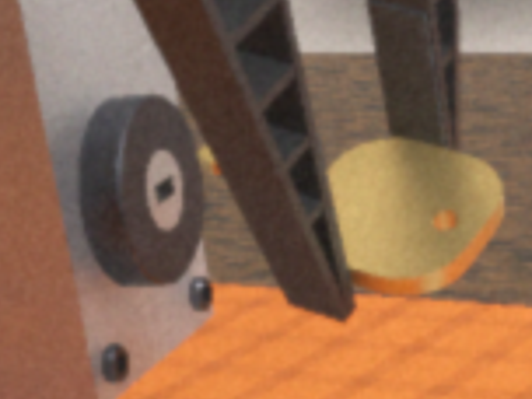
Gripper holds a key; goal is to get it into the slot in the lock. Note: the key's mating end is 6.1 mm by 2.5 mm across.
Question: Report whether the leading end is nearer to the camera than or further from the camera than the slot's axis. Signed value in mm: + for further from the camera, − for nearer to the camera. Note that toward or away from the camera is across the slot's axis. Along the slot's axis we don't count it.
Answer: -1
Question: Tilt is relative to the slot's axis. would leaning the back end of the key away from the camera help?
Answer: yes
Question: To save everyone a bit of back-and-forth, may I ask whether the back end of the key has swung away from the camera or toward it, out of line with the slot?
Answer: Toward
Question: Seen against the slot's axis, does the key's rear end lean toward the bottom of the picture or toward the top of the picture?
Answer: Down
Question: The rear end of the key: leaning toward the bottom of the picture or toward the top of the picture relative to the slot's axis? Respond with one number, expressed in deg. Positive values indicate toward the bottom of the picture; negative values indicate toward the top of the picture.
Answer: 17.0
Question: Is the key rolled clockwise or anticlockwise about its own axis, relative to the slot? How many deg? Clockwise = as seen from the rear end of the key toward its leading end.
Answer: Unclear from this view: somewhere between 4.0 deg clockwise and 37.0 deg anticlockwise. A closer look or another angle would help.
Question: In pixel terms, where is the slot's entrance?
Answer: [164, 189]
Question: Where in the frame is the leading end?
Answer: [202, 155]
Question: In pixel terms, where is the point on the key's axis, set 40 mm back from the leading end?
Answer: [433, 224]
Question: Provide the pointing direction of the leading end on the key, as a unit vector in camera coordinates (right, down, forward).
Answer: [-0.91, -0.27, 0.33]
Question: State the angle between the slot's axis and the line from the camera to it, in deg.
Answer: 64.7 deg
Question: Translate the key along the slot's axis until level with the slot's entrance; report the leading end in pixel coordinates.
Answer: [158, 158]
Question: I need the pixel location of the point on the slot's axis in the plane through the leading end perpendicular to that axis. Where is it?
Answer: [208, 187]
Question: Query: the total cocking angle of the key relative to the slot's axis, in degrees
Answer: 20.0 deg
